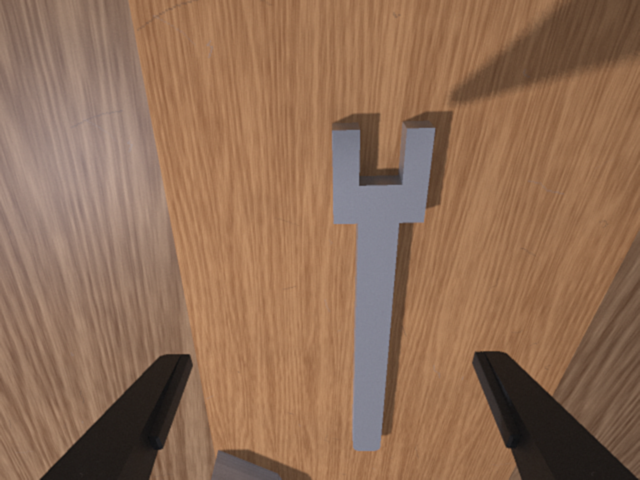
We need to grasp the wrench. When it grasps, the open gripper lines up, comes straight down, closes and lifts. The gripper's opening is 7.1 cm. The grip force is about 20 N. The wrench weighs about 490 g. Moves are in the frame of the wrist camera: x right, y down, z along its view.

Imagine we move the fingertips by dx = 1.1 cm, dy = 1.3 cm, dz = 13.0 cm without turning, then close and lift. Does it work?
Yes

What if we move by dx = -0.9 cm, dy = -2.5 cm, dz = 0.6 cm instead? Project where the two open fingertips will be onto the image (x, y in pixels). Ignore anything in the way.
(167, 260) and (430, 256)

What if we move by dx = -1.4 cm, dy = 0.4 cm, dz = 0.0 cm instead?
(138, 375) and (417, 373)

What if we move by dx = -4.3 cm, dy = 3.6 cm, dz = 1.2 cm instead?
(54, 472) and (303, 472)

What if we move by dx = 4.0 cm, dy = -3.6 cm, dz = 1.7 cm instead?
(344, 220) and (585, 216)

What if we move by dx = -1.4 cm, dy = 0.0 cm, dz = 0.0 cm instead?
(138, 358) and (417, 356)

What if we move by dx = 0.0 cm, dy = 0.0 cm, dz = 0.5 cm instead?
(197, 353) and (465, 351)

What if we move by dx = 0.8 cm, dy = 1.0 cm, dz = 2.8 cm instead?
(245, 364) and (464, 362)
